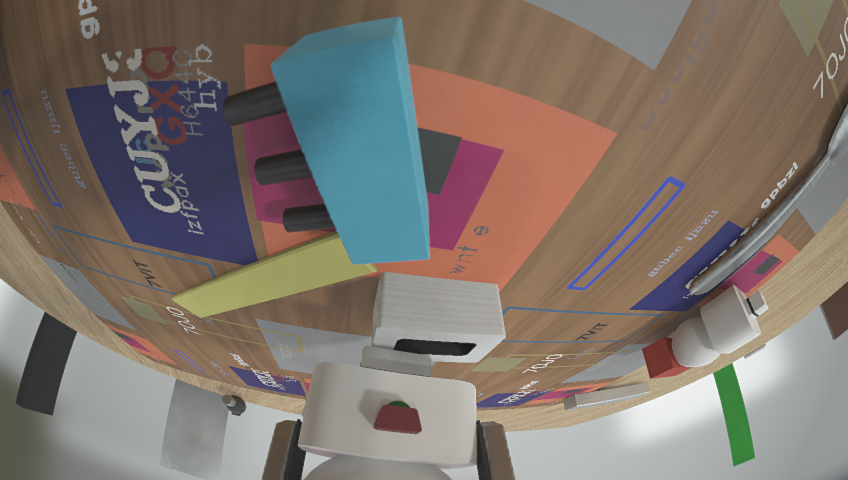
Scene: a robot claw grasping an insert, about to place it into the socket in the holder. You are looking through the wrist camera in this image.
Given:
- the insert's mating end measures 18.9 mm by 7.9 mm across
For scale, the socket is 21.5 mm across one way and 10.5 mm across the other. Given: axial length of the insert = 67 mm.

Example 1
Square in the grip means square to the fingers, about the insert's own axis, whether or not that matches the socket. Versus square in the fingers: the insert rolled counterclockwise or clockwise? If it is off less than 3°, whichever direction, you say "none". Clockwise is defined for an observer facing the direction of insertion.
clockwise
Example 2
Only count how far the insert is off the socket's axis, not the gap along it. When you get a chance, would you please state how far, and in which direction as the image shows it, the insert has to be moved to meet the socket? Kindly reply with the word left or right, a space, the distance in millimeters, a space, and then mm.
right 10.5 mm
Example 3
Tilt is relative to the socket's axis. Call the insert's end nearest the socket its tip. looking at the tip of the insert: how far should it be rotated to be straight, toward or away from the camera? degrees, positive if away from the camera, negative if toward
-5.1°
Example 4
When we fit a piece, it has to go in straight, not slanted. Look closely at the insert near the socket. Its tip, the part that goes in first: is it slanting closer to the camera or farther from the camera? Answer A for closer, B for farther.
B
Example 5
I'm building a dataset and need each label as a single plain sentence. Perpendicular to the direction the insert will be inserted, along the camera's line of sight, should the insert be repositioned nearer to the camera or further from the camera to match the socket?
It should be repositioned nearer to the camera.
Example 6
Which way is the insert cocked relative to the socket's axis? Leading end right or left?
right
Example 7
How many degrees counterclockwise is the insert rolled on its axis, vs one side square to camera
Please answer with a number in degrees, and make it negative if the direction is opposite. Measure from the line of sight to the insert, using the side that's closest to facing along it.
-7.2
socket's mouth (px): [434, 348]
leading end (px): [396, 356]
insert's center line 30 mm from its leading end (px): [386, 463]
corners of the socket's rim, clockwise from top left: [397, 338], [479, 343], [465, 356], [392, 351]
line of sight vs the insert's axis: 66.1°
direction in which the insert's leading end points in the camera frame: [0.04, -0.70, 0.71]
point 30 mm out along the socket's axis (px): [437, 460]
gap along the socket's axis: 1.1 mm
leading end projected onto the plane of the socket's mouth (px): [396, 352]
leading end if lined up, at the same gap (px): [434, 351]
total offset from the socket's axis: 11.1 mm
